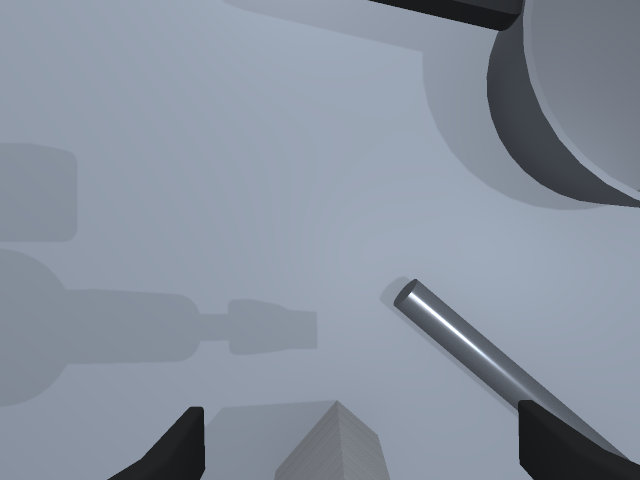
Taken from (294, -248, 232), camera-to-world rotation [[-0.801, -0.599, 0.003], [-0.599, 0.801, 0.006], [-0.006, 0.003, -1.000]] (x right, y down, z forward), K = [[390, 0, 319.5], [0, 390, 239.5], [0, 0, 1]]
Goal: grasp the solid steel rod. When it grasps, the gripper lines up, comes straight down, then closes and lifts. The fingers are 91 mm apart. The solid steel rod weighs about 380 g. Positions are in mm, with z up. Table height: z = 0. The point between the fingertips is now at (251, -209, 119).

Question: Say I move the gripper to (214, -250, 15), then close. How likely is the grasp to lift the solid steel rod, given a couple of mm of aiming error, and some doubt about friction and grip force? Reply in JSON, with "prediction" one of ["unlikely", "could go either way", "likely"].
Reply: {"prediction": "unlikely"}

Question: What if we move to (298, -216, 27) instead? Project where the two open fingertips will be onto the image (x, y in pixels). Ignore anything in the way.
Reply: (194, 284) and (367, 280)

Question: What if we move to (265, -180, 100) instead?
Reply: (136, 453) and (405, 448)

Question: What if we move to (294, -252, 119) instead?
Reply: (173, 229) and (487, 222)

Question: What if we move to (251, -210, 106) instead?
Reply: (219, 415) and (500, 409)

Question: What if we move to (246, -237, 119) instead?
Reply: (274, 371) and (589, 365)
